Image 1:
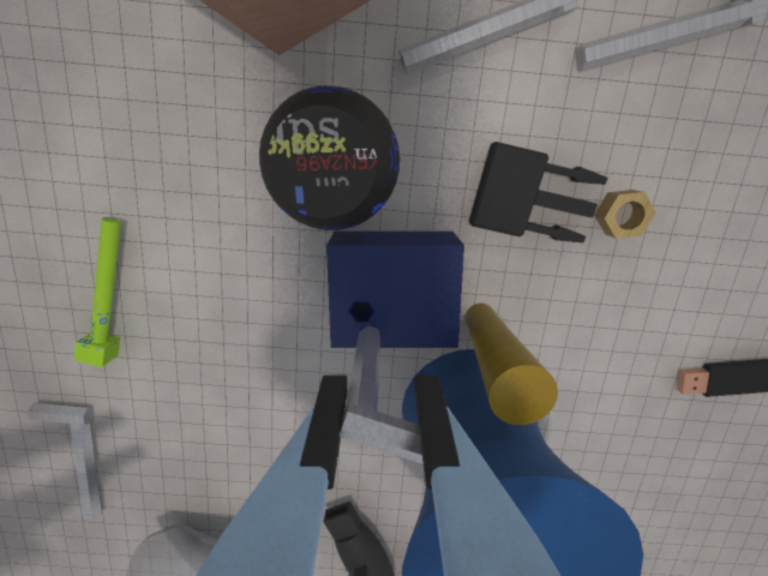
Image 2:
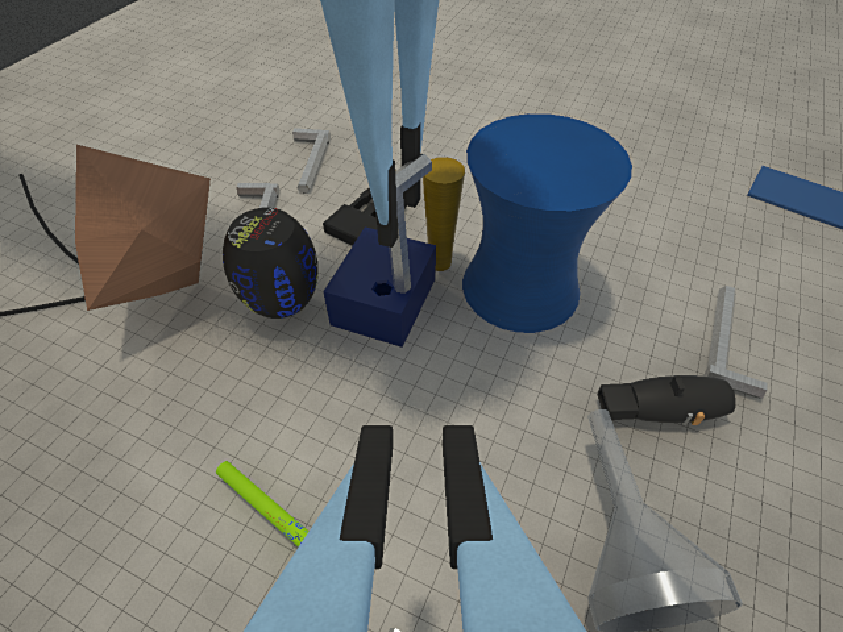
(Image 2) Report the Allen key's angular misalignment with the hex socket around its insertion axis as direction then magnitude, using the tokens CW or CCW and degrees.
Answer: CW 19.7
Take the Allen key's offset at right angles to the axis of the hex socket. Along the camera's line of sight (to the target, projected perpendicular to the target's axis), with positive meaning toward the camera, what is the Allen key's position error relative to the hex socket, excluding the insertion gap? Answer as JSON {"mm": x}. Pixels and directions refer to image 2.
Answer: {"mm": 1.1}
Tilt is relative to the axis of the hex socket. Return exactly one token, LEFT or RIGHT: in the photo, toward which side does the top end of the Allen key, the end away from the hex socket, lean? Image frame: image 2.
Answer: LEFT
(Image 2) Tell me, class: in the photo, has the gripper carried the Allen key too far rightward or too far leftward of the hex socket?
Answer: It has carried it too far rightward.
